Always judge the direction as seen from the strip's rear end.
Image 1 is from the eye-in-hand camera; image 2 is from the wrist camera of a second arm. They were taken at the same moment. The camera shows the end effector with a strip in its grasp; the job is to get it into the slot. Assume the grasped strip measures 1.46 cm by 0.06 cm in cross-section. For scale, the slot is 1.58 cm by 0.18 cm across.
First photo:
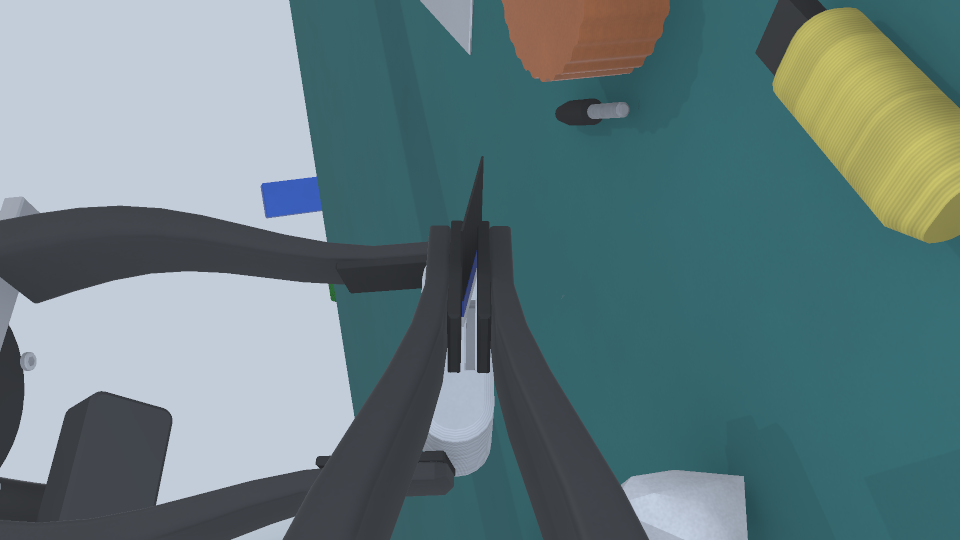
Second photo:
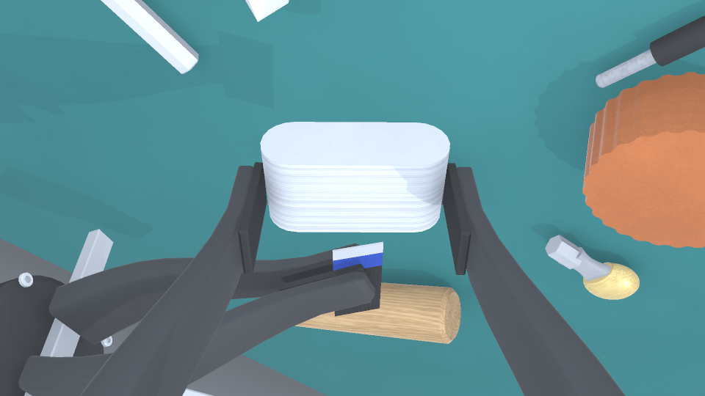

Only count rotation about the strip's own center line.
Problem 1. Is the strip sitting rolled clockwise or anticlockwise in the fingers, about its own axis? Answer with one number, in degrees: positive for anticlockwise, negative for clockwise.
-12.5
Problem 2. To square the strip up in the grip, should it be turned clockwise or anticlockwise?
Anticlockwise
